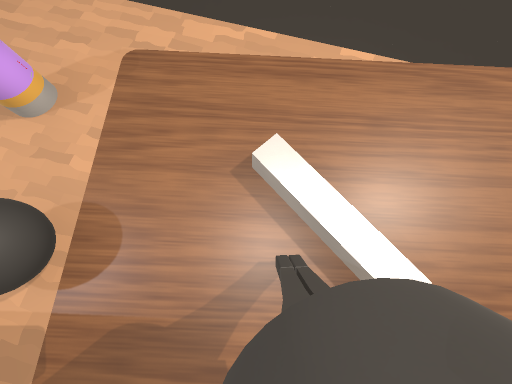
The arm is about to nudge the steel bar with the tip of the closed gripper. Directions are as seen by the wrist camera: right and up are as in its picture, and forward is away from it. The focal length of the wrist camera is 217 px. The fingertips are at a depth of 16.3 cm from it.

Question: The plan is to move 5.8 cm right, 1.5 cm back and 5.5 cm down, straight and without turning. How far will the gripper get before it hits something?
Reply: All the way

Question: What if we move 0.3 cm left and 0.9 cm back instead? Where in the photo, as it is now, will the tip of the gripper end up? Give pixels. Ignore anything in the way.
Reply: [285, 265]

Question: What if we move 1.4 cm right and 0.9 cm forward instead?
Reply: [303, 257]
